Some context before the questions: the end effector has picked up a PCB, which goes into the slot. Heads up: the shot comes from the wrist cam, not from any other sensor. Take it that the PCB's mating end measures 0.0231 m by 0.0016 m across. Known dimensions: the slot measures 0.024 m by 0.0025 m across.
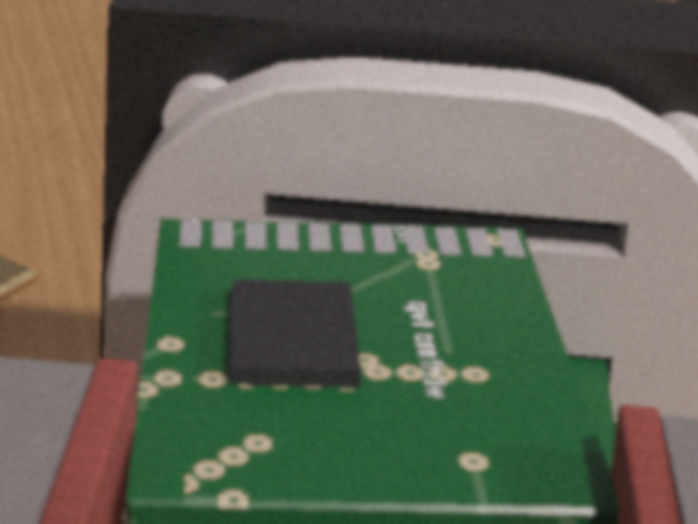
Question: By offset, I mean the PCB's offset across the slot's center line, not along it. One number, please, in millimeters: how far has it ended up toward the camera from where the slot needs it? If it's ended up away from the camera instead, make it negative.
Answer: +0.9 mm
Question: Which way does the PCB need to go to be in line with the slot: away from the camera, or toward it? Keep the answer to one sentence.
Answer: It needs to go away from the camera.
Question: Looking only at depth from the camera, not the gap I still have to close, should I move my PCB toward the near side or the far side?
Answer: Toward the far side.
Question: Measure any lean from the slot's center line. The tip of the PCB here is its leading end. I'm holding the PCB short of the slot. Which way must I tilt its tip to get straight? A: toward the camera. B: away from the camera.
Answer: A
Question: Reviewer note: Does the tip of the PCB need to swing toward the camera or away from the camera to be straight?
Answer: The tip needs to swing 3° toward the camera.
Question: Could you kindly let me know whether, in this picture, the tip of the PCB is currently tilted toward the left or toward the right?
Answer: The tip is tilted toward the left.
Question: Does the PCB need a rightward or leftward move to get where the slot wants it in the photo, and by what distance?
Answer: Rightward, 6.5 mm
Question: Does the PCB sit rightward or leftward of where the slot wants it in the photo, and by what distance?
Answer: Leftward, 6.5 mm
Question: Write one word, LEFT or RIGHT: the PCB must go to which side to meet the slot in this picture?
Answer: RIGHT
